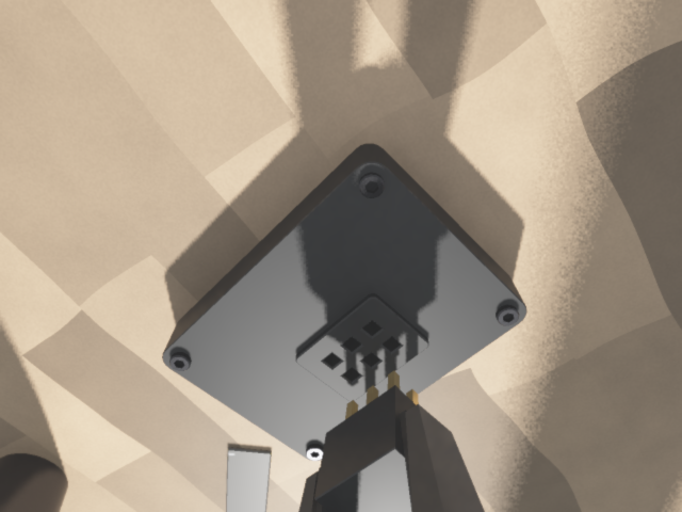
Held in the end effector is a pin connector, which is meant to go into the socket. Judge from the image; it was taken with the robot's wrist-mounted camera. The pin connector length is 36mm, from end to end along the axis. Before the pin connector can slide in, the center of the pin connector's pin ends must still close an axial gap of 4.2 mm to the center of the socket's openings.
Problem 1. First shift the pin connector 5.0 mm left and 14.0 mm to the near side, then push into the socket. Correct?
Not yet. Tilt the pin connector's tail end 5 deg right and 7 deg to the far side, pivoting on its leading end. Then make that move, and slide it straight in.

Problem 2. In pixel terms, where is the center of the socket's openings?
[361, 353]

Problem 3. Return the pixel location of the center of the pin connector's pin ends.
[382, 398]

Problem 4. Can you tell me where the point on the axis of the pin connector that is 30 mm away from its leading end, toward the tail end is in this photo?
[379, 478]

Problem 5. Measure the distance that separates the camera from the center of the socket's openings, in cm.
15.2 cm

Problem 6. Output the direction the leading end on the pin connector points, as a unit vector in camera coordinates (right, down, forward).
[0.10, -0.38, 0.92]

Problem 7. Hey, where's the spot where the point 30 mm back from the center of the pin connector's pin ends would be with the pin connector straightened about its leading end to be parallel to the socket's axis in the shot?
[389, 489]

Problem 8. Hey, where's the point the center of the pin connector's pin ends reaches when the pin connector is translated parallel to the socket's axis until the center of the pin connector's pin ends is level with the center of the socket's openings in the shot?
[381, 388]
